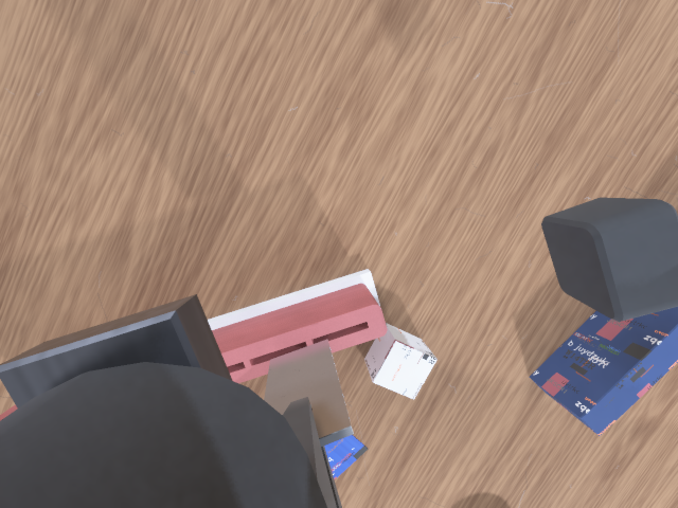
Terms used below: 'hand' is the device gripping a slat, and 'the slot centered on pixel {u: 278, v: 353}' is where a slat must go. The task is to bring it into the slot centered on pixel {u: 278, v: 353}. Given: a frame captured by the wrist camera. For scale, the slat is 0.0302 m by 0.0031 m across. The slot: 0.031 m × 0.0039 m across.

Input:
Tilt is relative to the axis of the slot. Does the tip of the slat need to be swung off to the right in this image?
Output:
Yes.
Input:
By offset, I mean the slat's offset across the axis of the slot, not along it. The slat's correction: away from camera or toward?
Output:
Away from the camera.
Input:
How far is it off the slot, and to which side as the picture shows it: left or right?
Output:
10.8 mm to the right
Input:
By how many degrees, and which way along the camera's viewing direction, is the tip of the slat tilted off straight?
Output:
2.2° away from the camera
